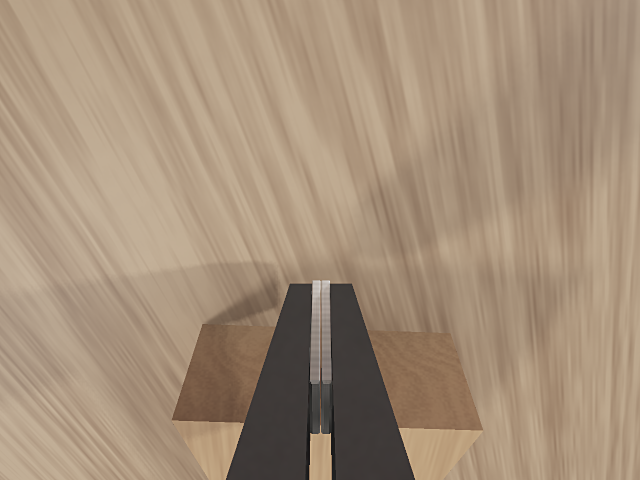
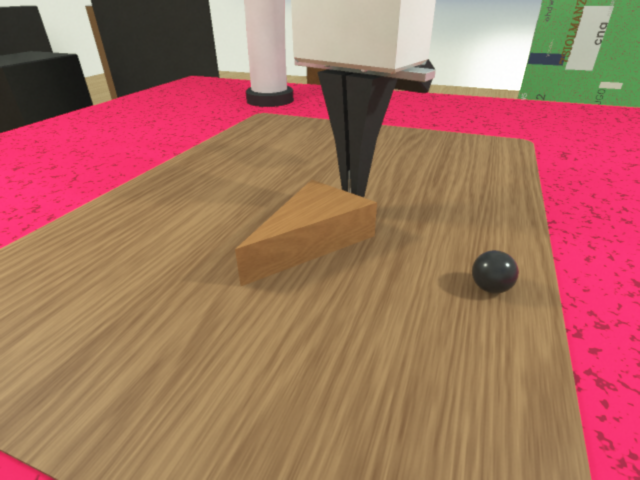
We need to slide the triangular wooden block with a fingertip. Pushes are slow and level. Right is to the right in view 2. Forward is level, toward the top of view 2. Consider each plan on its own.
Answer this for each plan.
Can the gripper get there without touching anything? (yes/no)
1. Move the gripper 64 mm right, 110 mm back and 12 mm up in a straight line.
no
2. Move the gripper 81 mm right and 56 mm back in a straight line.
yes
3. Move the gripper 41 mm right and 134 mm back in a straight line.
no
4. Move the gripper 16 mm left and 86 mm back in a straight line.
no
